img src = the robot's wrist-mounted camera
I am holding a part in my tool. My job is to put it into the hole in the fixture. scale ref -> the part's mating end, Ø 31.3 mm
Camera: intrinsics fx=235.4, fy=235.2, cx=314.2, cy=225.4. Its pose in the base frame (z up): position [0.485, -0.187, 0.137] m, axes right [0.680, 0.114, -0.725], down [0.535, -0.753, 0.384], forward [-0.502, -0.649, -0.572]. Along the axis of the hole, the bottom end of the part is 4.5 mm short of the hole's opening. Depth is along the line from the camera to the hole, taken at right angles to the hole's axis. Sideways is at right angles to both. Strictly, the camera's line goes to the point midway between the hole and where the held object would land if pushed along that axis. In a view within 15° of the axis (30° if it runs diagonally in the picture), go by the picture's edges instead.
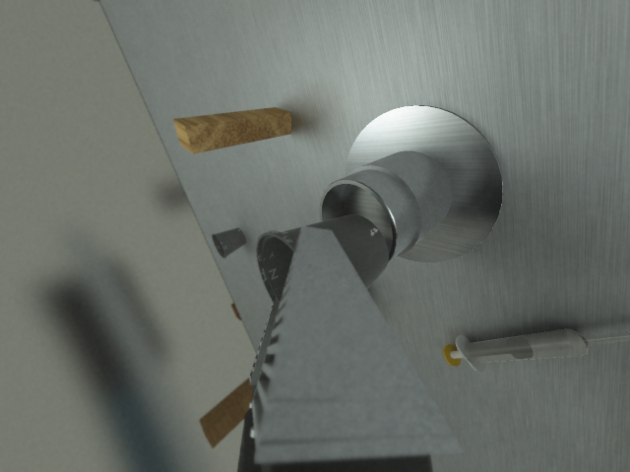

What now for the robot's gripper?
Tilt the part's back end 3 deg down in the image, pivoting on its leading end. Shift the part 9.6 mm up in the image. Then push it straight in.
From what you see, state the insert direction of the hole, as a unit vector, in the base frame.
[0.00, 0.00, -1.00]
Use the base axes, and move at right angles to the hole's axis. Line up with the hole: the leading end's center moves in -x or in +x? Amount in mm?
9.2 mm -x
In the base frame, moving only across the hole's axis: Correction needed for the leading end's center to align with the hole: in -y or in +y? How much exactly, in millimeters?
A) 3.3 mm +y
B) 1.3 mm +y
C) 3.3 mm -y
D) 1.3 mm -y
A
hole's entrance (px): (352, 226)
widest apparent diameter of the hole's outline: 89 px
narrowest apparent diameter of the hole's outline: 61 px
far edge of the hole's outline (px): (331, 241)
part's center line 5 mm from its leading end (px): (352, 249)
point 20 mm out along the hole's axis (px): (324, 243)
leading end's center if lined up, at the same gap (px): (346, 230)
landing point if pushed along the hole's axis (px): (365, 241)
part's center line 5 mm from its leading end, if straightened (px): (353, 250)
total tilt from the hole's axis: 3 deg
